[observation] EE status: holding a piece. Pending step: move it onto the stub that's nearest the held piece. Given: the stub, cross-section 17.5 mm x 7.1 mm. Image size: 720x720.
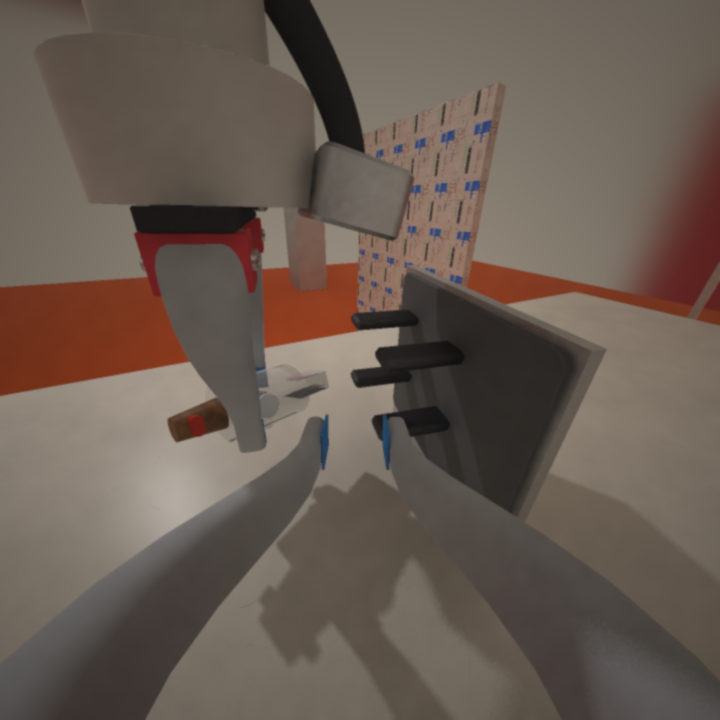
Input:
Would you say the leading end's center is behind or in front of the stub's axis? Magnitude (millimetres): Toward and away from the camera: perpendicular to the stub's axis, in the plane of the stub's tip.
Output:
Unclear from this view: somewhere between 5.0 mm in front and 10.0 mm behind. I'd look again from closer, or from another side.

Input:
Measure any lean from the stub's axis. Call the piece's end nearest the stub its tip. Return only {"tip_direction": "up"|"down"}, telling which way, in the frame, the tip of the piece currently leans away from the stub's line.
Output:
{"tip_direction": "up"}

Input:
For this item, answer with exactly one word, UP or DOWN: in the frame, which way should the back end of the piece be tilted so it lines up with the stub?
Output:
UP

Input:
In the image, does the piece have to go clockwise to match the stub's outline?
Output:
Yes.

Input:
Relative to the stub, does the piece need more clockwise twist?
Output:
Yes.

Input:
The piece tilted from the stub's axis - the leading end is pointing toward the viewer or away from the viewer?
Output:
Away

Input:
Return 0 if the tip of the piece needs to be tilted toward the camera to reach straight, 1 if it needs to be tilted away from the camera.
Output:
0

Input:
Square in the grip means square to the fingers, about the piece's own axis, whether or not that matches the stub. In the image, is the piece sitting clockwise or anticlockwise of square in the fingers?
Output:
anticlockwise
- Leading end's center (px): (317, 378)
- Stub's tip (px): (353, 379)
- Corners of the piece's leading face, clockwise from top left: (305, 370), (326, 370), (329, 387), (309, 386)
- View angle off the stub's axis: 78.3°
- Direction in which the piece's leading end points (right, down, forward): [0.67, -0.23, 0.70]
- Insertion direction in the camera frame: [0.97, -0.10, 0.23]

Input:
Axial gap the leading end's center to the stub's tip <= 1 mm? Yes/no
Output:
No
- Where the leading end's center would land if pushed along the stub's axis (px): (350, 374)
